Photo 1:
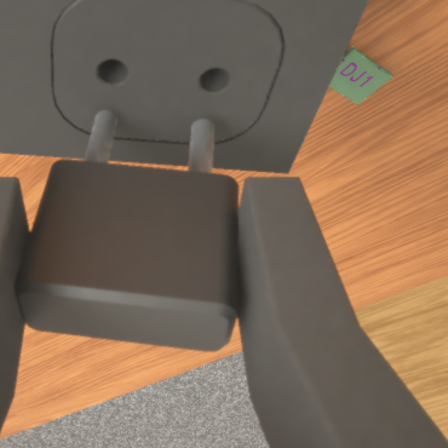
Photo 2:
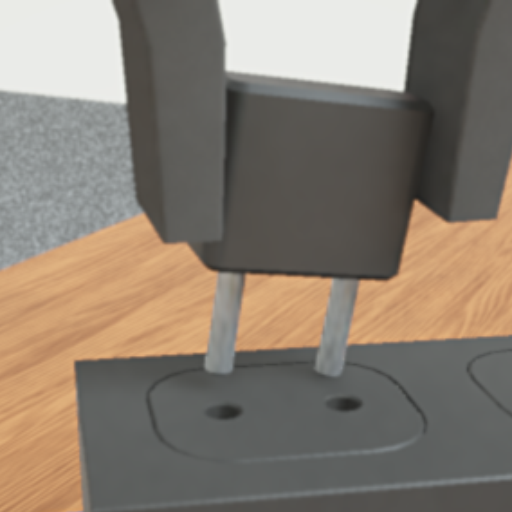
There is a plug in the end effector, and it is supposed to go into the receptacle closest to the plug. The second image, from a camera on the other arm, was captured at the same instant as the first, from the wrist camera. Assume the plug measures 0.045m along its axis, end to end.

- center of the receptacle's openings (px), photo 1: [164, 77]
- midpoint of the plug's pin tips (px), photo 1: [154, 121]
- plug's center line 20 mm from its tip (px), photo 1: [142, 197]
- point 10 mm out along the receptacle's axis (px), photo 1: [165, 113]
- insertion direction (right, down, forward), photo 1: [0.01, -0.78, 0.63]
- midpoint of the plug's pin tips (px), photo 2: [273, 372]
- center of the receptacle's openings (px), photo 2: [283, 406]
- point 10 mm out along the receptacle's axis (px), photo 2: [286, 346]
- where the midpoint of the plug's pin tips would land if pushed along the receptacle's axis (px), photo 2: [273, 381]
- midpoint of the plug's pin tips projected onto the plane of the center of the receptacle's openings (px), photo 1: [154, 116]

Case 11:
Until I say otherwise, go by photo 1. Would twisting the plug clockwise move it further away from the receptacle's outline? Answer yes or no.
No

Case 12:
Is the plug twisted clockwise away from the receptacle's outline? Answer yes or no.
No

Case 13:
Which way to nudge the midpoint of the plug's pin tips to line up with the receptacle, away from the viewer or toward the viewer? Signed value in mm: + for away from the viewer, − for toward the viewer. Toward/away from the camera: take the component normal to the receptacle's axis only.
-9.3

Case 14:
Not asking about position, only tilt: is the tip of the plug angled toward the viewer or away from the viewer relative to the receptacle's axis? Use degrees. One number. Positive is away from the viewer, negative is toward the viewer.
1

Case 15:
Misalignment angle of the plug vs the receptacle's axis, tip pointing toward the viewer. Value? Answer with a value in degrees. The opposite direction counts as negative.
-1

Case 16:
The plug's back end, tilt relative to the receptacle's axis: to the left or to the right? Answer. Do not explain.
left

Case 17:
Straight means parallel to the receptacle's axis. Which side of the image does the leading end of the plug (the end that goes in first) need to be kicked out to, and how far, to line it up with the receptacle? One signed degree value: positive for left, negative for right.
7°

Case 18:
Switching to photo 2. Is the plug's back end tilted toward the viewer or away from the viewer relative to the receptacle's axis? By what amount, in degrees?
away, 1°
